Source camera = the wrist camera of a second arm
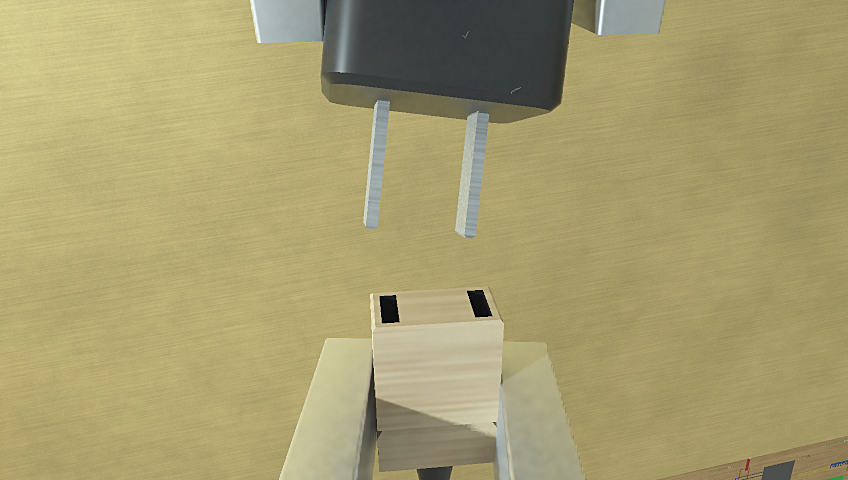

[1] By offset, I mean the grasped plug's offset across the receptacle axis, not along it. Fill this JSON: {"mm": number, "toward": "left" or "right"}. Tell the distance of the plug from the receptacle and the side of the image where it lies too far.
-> {"mm": 2.2, "toward": "left"}
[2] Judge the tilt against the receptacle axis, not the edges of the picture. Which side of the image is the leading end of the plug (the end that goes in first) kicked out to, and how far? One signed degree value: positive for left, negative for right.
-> 6°
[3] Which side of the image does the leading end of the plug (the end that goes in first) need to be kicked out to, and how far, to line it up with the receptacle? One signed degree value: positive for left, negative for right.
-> -6°
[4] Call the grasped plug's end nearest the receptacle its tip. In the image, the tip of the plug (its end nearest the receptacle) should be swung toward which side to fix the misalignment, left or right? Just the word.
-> right
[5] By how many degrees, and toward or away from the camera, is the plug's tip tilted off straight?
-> 21 degrees, toward the camera.
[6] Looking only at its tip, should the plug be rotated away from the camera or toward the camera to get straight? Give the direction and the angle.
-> Away from the camera, 21°
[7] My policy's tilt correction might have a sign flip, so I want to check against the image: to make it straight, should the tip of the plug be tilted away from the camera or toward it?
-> The tip should be tilted away from the camera.
